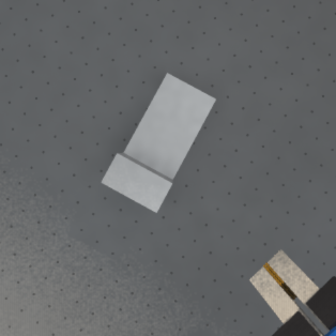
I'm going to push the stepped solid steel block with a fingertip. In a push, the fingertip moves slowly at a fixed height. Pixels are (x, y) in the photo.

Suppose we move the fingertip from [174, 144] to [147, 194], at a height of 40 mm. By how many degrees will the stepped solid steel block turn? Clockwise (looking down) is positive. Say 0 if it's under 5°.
19
